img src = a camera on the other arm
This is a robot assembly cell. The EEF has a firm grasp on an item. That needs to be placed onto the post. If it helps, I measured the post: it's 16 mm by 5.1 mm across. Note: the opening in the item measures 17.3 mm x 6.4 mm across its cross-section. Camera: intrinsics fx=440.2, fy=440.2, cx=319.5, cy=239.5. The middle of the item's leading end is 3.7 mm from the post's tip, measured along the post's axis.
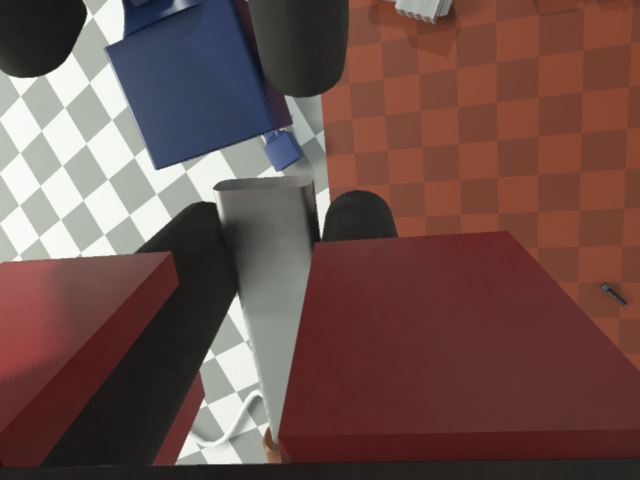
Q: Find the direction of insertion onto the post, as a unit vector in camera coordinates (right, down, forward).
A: [0.11, 0.88, 0.47]

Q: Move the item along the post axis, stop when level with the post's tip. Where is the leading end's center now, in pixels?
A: (230, 167)

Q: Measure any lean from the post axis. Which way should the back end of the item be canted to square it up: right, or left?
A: It should be canted right.

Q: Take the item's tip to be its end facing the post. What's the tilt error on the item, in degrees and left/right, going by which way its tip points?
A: 9° right

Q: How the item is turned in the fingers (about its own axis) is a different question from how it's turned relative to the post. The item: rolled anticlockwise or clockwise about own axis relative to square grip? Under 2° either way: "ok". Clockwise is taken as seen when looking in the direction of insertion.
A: clockwise

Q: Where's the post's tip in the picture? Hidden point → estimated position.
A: (262, 182)

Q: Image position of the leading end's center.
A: (226, 147)

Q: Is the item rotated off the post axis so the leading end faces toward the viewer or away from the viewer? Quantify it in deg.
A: toward, 15°

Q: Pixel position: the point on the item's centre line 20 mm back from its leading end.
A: (181, 27)

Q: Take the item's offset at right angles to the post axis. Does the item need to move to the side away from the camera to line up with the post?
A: No

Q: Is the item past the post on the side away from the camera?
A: Yes

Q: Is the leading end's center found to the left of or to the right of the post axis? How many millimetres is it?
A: left, 4.7 mm

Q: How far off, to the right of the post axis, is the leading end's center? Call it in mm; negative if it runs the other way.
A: -4.7
